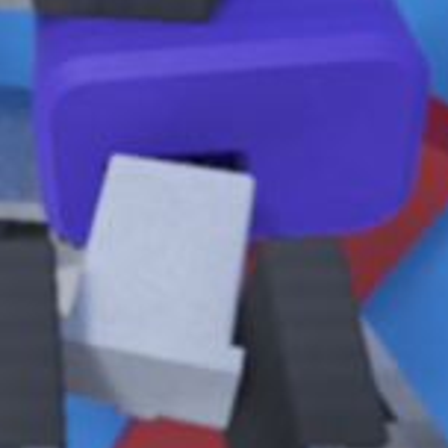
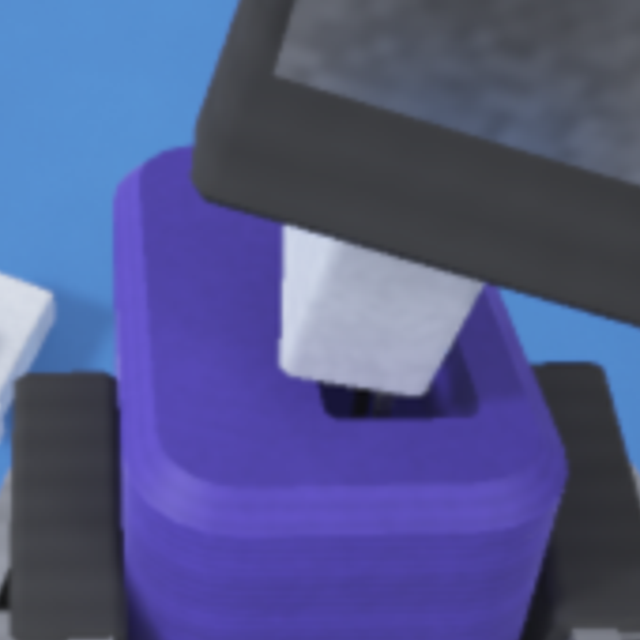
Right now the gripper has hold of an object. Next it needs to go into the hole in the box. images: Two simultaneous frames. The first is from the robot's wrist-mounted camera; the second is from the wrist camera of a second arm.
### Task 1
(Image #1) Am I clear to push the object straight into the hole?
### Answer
No. Tilt the object's rear end 14° right and 6° toward the camera, pivoting on its tip. Roll it 6° counterclockwise, as seen from its rear end. Shift the object 2 mm away from the camera. Then push it straight in.
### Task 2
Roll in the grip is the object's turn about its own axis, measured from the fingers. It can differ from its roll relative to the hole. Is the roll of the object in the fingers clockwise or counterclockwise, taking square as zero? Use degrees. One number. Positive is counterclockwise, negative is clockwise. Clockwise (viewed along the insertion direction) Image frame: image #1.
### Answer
2
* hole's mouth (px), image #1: (176, 188)
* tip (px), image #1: (178, 191)
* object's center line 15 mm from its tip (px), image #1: (148, 339)
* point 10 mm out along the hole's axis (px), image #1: (187, 268)
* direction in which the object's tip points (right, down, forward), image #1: [0.27, -0.73, 0.63]
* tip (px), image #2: (351, 293)
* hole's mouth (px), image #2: (382, 337)
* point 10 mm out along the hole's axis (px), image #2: (409, 159)
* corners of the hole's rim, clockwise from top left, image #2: (292, 266), (431, 264), (485, 417), (325, 420)
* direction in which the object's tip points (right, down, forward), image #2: [-0.12, 0.59, 0.79]
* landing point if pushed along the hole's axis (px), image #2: (345, 337)
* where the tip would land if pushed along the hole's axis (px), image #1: (175, 171)
